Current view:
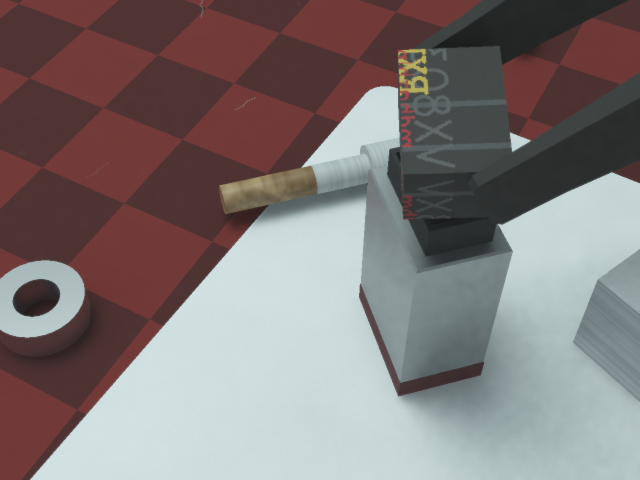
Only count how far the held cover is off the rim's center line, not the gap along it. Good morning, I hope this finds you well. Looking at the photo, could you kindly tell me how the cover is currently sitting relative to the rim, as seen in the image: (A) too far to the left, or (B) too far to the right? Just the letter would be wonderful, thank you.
B
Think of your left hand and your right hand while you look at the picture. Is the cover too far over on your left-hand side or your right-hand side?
It's too far over on the right-hand side.
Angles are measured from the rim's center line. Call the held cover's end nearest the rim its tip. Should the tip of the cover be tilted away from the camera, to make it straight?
No
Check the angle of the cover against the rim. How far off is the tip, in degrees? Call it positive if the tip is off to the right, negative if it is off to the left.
+2°
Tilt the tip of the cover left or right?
Left
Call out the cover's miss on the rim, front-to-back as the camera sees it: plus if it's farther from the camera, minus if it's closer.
-4.0 mm
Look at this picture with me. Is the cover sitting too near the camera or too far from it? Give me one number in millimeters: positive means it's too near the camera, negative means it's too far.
+4.0 mm
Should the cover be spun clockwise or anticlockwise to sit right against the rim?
anticlockwise
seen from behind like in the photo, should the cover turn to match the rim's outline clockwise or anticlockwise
anticlockwise
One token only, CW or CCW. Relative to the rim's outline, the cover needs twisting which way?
CCW
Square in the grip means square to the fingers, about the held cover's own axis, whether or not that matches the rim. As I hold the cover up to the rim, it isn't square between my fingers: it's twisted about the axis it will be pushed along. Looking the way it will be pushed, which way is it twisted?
Clockwise
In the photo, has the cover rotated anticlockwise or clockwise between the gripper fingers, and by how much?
It has rotated 18° clockwise between the fingers.
